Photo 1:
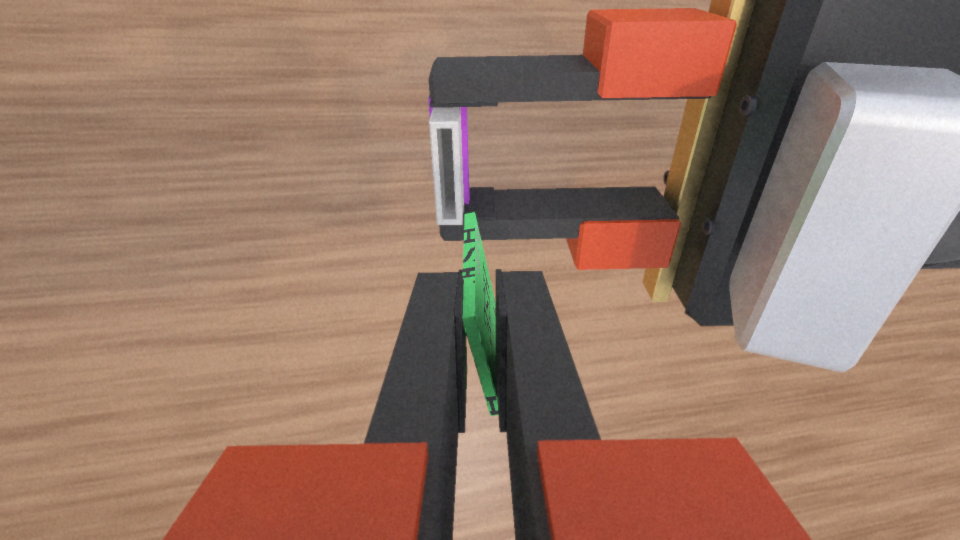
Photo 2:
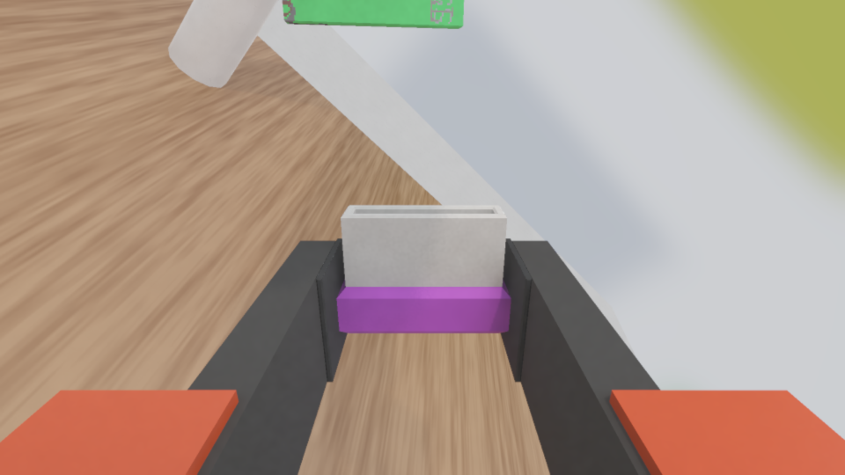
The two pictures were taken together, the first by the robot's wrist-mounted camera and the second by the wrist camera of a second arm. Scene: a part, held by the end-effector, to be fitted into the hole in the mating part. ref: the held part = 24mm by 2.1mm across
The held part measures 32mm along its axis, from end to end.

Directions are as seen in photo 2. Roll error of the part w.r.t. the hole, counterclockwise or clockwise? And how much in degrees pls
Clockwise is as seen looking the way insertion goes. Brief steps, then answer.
Across its leading end, its midline runs from [285, 23] to [461, 28]
Matched to the hole, that would run from [289, 25] to [464, 26]
So it's rolled about 10° counterclockwise
So: Counterclockwise, 10 degrees
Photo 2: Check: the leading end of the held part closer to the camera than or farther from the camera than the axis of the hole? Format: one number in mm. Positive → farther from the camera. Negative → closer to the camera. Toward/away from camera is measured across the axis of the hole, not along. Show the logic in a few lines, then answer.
Photo 2: leading end at [376, 25], hole at [423, 210]
Photo 1: leading end at [481, 260], hole at [446, 177]
Let g be the gap along the axis, d the offset away from photo 2's camera, and s the offset to the right in photo 2
s ≈ -6.9 mm
In photo 2 it looks 25.2 mm out along the axis: 0.96 g + 0.28 d + 0.01 s = 25.2
In photo 1 it looks 10.0 mm across the axis (right is positive): -0.97 d - 0.23 s = 10.0
Solving: g = 28.9 mm, d = -8.7 mm
So: -8.7
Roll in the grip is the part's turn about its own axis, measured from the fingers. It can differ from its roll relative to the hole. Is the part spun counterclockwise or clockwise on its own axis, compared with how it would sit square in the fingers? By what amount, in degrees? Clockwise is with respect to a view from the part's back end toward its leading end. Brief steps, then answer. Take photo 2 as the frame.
Across its leading end, its midline runs from [285, 23] to [461, 28]
Square in the fingers, that would run from [289, 25] to [464, 26]
So it's rolled about 10° counterclockwise
So: Counterclockwise, 10 degrees
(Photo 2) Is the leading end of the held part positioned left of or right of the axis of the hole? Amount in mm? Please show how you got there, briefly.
Leading end at [376, 25], hole at [423, 210]
Gap along the axis ≈ 28.9 mm
Pushed straight in, it lands at [383, 225]
Its miss has a component of 40.3 px left
Scale that way ≈ 5.81 px/mm
Offset = 40.3 / 5.81 = 6.9 mm
So: Left, 6.9 mm
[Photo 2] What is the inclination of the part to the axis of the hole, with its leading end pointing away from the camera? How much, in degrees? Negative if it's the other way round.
+1
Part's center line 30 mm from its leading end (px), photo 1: [483, 361]
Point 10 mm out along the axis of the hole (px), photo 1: [444, 194]
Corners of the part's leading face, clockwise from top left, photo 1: [464, 213], [474, 211], [495, 300], [486, 302]
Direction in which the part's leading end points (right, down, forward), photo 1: [-0.01, -0.58, 0.81]
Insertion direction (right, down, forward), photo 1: [0.00, -0.58, 0.81]
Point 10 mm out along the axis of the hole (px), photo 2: [423, 154]
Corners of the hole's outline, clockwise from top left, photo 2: [355, 207], [492, 207], [495, 213], [351, 213]
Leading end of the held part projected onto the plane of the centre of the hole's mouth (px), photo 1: [481, 199]
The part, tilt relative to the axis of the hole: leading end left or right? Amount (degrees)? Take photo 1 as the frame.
Left, 1 degree
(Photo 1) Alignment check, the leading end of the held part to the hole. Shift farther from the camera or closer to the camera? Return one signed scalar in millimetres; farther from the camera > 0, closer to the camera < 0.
-5.6
